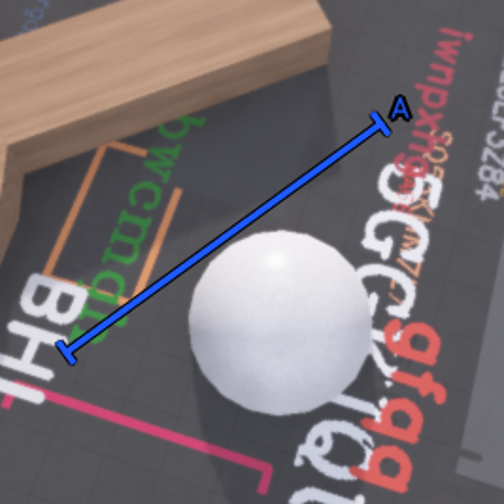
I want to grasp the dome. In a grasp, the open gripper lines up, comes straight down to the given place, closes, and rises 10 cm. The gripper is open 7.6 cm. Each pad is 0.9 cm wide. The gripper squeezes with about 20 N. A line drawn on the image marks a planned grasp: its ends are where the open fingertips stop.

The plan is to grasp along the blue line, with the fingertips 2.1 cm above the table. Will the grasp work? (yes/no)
no
